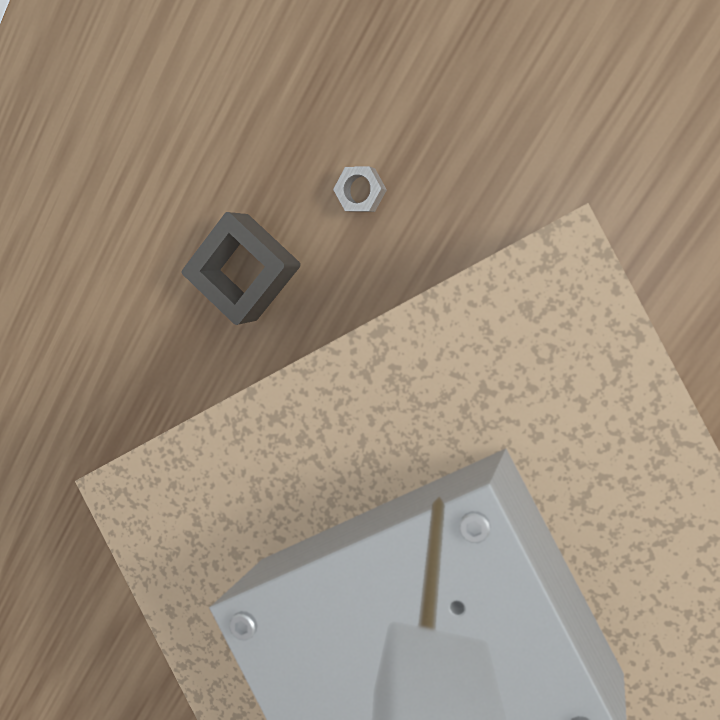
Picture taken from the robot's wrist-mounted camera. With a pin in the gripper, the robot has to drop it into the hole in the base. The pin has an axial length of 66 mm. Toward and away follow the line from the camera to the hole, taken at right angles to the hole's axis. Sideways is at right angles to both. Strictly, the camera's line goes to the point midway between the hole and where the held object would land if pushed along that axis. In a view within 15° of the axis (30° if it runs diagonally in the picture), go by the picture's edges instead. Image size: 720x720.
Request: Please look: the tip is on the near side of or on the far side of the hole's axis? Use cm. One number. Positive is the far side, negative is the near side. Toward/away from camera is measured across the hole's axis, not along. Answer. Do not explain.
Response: -1.65
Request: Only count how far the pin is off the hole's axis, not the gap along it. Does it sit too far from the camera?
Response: No.
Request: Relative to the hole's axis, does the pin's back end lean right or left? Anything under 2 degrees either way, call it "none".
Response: Right
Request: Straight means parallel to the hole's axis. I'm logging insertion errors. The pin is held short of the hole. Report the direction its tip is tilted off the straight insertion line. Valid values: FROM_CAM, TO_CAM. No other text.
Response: TO_CAM
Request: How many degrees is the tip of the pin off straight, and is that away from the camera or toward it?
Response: 5°, toward the camera
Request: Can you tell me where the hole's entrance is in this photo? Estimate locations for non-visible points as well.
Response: (457, 608)
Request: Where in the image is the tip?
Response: (439, 497)
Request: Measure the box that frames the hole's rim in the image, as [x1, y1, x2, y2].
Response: [449, 601, 464, 615]
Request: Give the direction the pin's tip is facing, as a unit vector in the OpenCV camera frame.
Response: [0.14, -0.29, 0.95]
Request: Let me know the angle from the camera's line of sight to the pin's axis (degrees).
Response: 27 degrees
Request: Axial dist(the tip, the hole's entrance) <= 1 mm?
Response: Yes
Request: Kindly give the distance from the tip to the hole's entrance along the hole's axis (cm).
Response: 0.02 cm
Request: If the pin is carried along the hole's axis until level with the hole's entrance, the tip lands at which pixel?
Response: (439, 497)
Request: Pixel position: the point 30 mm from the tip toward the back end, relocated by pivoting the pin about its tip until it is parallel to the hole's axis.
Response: (396, 563)
